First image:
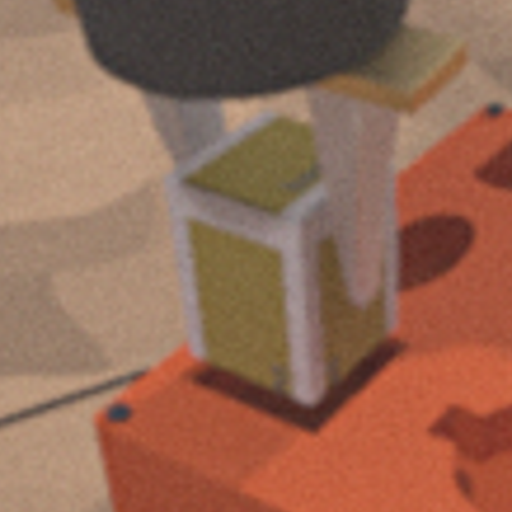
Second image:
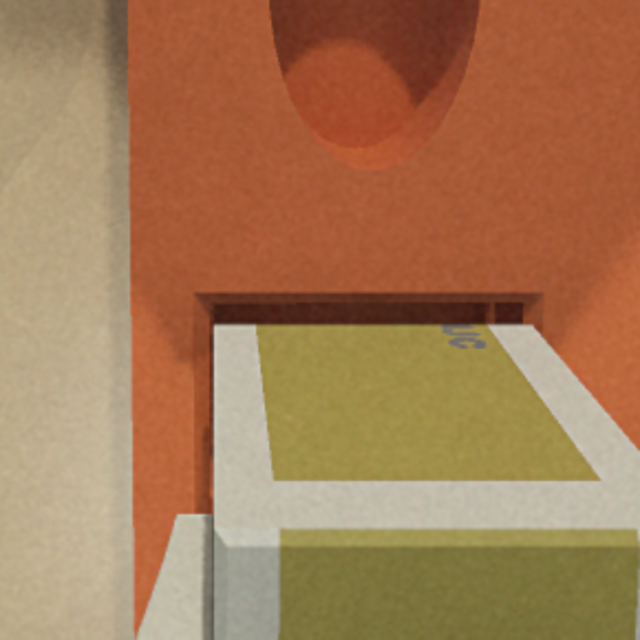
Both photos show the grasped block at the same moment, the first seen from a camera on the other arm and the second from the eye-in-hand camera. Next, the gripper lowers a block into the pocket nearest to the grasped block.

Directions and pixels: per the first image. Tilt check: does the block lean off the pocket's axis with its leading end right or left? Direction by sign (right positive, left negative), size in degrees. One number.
0

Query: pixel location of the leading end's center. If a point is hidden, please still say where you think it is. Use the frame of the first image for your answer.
(295, 342)

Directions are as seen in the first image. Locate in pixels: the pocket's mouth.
(296, 360)

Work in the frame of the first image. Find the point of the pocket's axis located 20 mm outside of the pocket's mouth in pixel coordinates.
(291, 297)

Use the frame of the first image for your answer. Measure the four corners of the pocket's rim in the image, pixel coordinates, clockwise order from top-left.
(188, 375), (280, 299), (401, 345), (314, 428)

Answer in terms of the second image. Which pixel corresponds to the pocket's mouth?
(365, 458)

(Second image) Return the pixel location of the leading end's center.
(368, 473)

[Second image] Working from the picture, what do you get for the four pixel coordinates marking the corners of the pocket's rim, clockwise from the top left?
(209, 307), (527, 307), (515, 603), (209, 603)

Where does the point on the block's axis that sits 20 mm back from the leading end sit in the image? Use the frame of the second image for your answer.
(393, 553)

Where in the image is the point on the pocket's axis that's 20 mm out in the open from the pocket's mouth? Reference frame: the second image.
(388, 533)

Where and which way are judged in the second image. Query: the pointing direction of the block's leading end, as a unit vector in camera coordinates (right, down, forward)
[0.00, -0.15, 0.99]

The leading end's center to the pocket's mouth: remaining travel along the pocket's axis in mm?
5.3 mm

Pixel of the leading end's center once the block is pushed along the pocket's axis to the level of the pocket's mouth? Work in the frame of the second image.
(363, 455)

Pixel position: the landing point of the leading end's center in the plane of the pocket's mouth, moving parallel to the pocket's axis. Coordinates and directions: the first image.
(296, 359)
